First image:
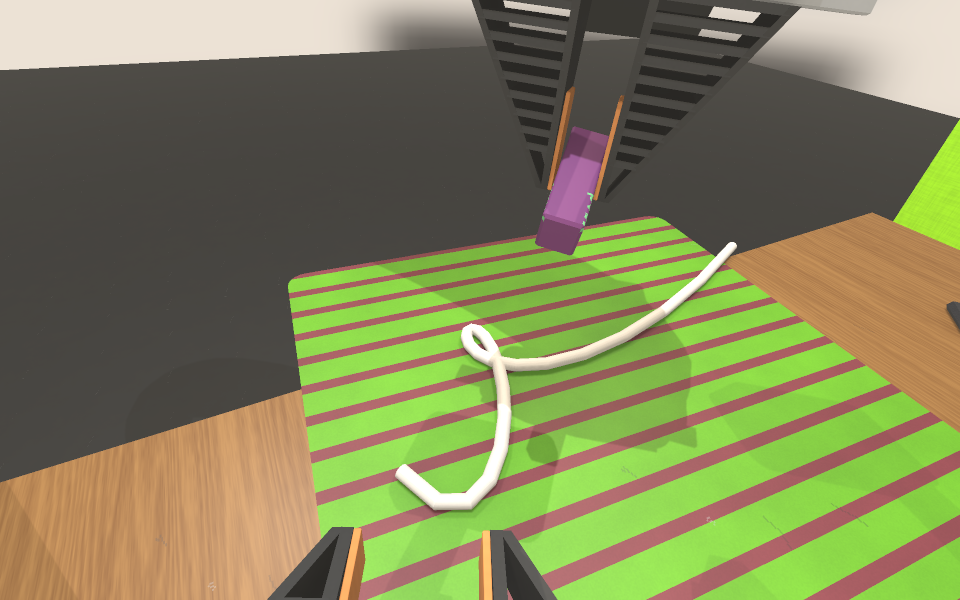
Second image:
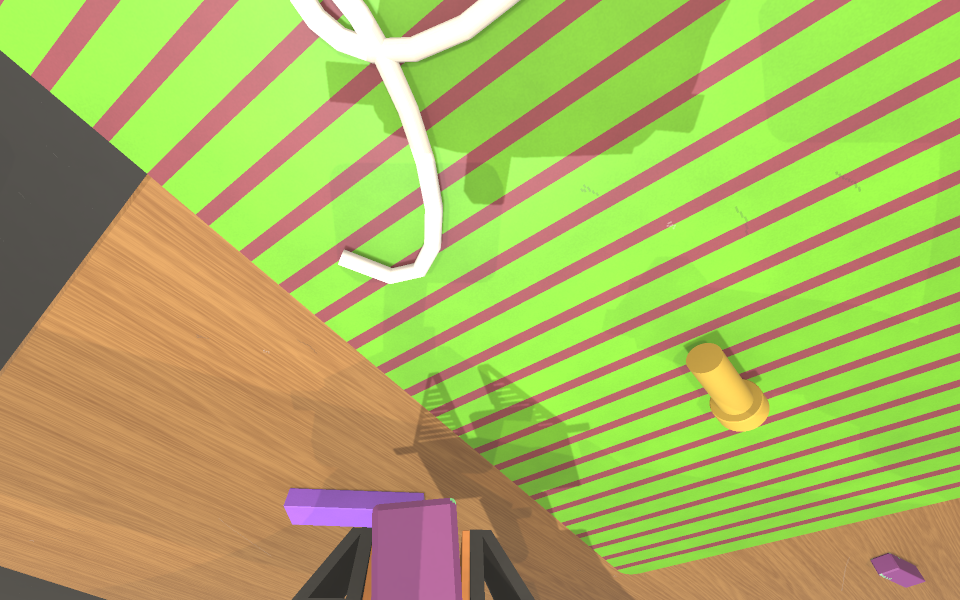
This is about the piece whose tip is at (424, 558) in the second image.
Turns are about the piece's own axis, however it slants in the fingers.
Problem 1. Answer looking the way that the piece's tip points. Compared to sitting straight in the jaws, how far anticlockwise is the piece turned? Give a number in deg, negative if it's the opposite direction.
+6
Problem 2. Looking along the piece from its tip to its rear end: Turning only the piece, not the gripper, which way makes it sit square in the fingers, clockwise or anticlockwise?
anticlockwise
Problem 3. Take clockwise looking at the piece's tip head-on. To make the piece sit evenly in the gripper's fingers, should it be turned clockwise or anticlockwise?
anticlockwise
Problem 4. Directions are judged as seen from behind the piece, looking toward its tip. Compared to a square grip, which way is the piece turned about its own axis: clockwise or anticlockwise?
anticlockwise
